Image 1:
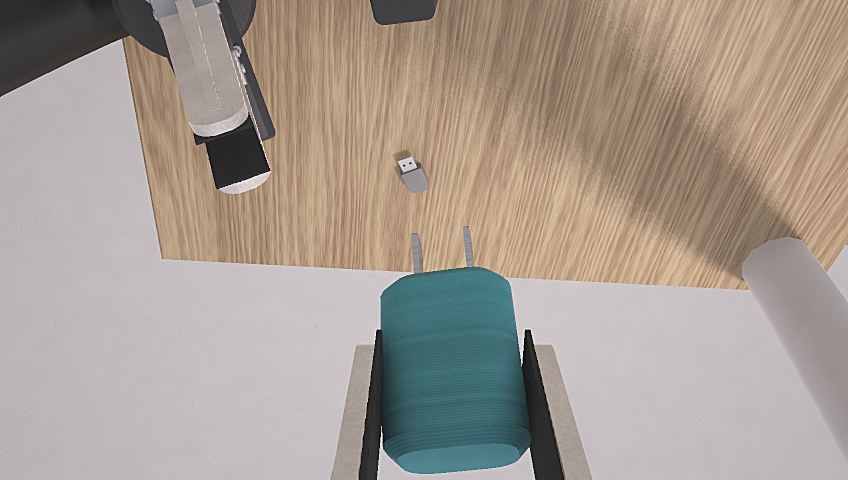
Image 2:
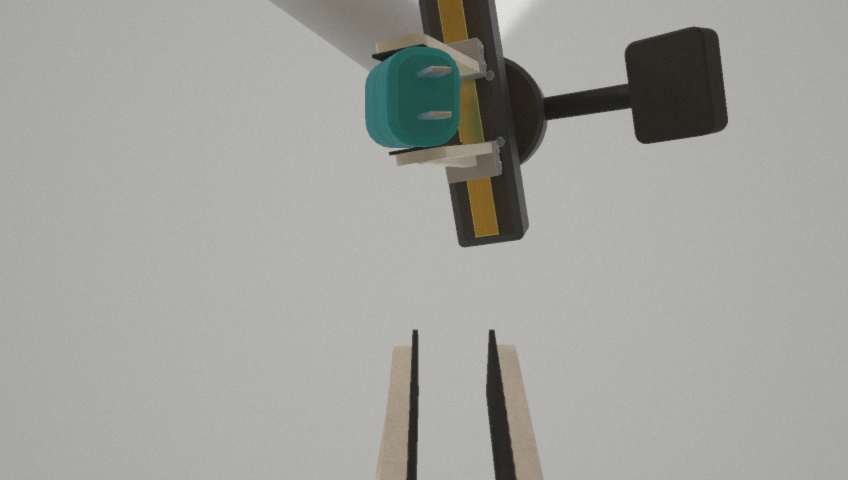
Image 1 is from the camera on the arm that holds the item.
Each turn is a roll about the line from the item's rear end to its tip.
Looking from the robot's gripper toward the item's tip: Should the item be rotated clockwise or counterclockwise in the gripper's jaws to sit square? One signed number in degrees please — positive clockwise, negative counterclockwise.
+9
